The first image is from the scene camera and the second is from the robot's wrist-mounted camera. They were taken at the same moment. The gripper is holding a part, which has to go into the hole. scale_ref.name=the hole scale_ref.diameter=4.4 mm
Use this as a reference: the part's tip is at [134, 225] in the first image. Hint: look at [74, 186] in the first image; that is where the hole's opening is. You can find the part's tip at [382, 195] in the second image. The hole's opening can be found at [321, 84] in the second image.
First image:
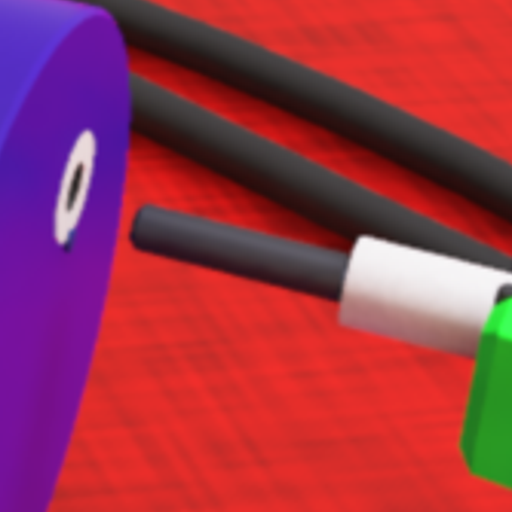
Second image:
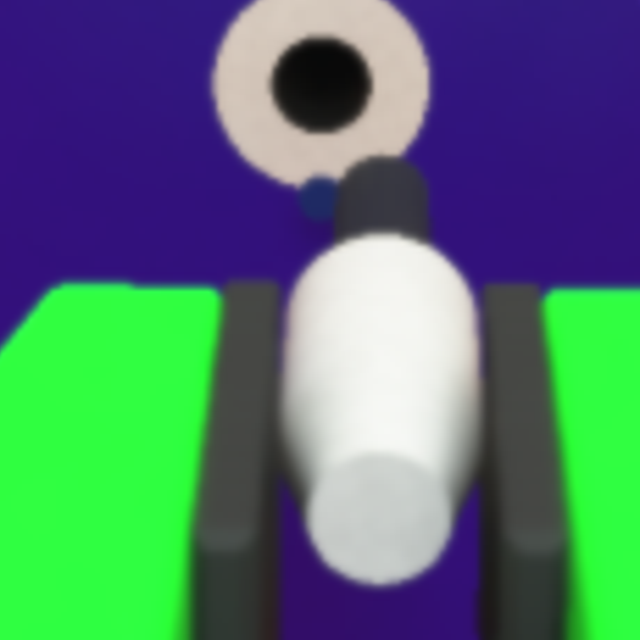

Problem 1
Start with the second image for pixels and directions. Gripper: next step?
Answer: Move the part 2.8 mm left and 3.5 mm towards the camera. Then guide it straight in.
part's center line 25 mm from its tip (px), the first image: [438, 303]
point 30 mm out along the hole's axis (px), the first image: [442, 281]
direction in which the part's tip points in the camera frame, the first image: [-0.91, -0.23, 0.34]
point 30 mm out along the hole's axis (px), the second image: [306, 294]
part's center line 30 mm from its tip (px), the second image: [380, 434]
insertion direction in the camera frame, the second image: [0.01, -0.36, 0.93]
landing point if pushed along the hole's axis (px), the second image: [382, 165]
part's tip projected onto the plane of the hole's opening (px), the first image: [79, 210]
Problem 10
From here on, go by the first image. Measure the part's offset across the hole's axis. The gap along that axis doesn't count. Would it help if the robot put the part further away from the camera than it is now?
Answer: No
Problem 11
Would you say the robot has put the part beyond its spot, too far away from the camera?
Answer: Yes
